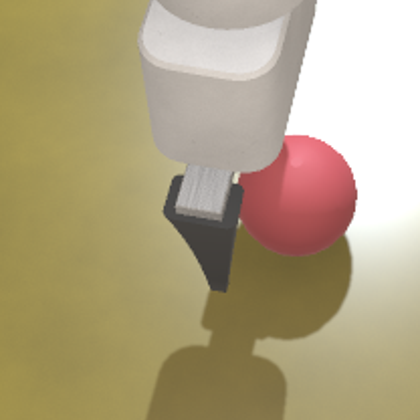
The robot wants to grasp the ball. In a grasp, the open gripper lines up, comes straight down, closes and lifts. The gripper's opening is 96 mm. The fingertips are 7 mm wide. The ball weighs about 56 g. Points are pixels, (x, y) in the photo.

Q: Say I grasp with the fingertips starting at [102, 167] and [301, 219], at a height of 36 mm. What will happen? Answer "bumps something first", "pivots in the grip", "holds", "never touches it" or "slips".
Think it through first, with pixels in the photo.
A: Way in: a finger hits the ball at [304, 196].
Answer: bumps something first
